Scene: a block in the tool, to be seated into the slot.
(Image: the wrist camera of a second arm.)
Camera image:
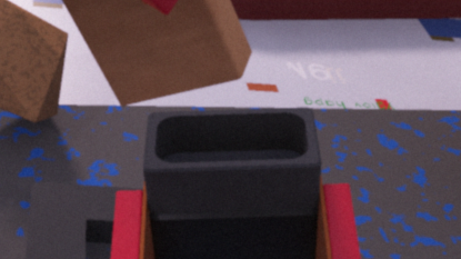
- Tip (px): (185, 78)
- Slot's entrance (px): (231, 136)
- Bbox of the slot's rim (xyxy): [153, 111, 310, 163]
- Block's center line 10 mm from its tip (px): (154, 16)
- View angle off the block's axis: 65°
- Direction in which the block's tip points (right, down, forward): [0.37, 0.72, 0.58]
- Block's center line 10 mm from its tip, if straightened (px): (180, 13)
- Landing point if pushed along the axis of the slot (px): (192, 170)
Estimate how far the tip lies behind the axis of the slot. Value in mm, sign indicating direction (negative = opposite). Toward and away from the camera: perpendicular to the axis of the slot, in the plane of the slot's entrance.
-8.2
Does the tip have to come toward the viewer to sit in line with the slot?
No
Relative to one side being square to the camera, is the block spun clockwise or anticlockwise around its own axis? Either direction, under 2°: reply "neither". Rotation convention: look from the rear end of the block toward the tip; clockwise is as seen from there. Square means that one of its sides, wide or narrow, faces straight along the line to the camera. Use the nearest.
Clockwise
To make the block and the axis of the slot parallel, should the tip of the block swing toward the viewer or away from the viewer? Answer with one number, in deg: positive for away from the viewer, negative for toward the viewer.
5
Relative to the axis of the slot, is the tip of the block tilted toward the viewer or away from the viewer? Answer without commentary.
Toward
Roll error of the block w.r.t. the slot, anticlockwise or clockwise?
Clockwise
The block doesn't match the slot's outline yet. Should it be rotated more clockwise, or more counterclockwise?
It should be rotated more counterclockwise.
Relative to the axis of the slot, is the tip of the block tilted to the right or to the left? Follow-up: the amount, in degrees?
20° right
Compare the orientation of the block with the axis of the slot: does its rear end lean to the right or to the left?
Left
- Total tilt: 21°
